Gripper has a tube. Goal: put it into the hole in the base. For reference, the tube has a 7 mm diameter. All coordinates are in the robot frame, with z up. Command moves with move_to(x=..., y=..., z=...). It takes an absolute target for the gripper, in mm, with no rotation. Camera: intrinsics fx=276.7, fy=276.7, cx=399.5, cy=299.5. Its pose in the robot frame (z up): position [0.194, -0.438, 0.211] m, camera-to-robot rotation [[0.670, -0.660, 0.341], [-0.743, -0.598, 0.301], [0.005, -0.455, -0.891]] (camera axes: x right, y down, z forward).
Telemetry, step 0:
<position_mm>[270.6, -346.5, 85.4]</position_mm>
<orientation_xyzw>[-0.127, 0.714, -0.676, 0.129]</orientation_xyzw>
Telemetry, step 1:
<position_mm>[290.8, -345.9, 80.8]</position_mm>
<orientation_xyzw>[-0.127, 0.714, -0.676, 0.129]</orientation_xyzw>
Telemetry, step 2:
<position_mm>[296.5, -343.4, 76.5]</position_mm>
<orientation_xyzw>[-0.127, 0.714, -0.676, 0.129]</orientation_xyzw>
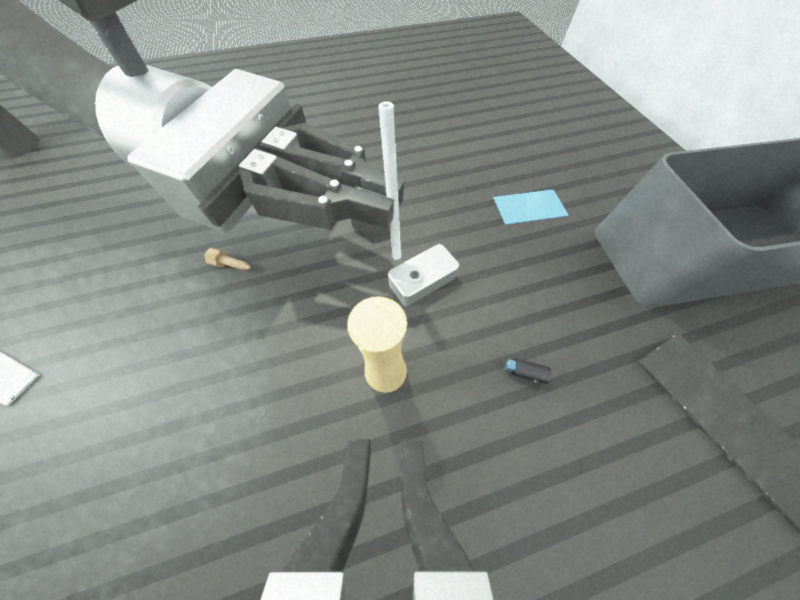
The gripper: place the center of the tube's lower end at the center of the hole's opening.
move_to(x=293.3, y=-365.8, z=75.5)

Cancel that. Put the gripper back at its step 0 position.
move_to(x=270.6, y=-346.5, z=85.4)
